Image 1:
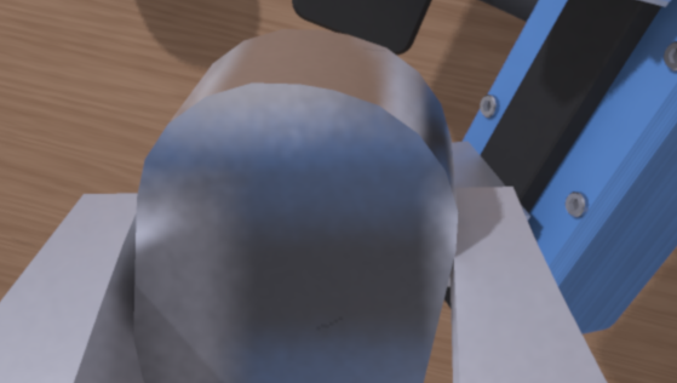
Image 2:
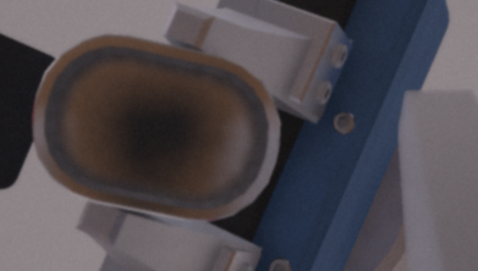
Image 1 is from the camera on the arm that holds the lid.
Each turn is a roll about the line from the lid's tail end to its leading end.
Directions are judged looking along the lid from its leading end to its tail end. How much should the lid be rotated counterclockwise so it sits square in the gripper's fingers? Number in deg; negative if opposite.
-12
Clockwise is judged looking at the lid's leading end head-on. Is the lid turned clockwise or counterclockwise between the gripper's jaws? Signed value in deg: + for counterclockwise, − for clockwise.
+12
